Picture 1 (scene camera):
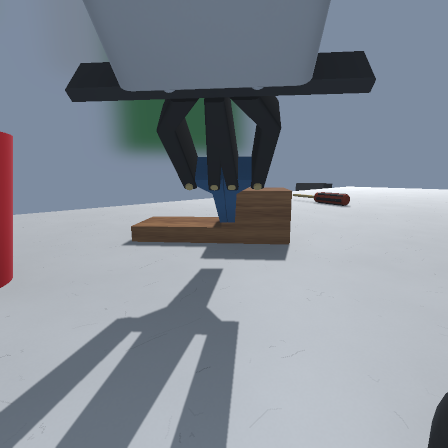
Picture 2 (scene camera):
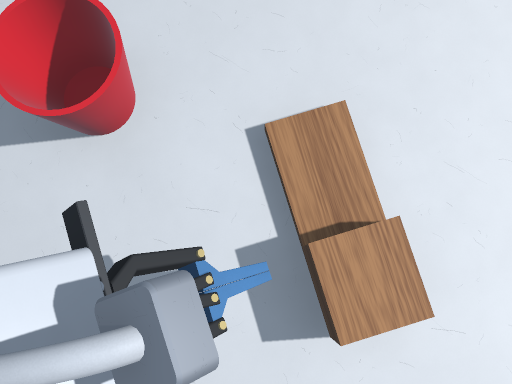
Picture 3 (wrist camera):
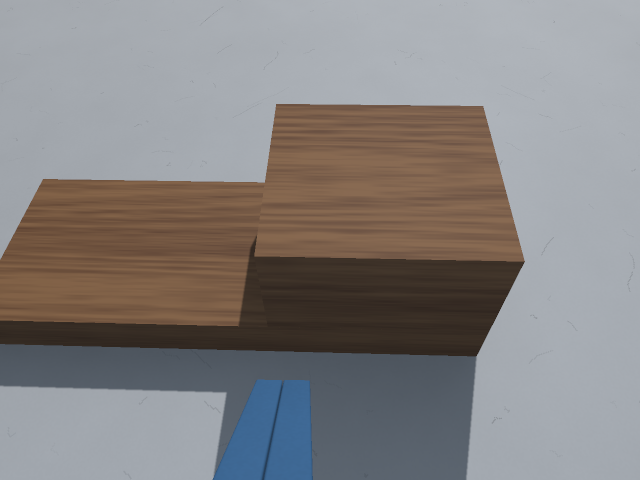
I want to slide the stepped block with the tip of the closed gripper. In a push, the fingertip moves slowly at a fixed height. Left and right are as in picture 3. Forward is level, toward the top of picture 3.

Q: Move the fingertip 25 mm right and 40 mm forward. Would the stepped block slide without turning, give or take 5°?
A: No.

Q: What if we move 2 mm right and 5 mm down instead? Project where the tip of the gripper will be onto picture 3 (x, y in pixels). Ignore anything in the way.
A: [295, 428]

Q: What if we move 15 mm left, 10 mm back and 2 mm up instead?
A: [207, 465]

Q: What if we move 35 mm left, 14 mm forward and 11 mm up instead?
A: [119, 336]

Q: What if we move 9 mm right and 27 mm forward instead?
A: [323, 310]
